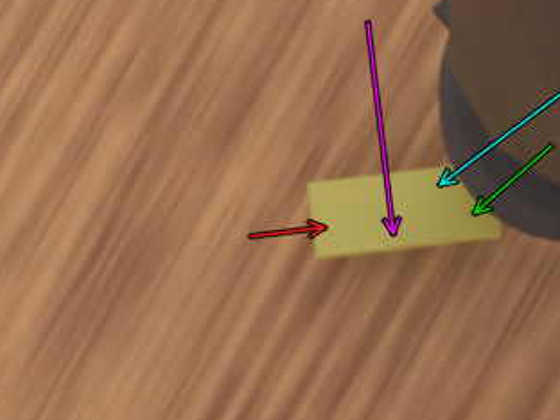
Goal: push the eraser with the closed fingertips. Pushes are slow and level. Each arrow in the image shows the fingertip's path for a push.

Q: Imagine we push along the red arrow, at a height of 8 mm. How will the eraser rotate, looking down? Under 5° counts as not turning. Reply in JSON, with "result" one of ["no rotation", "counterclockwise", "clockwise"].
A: {"result": "no rotation"}
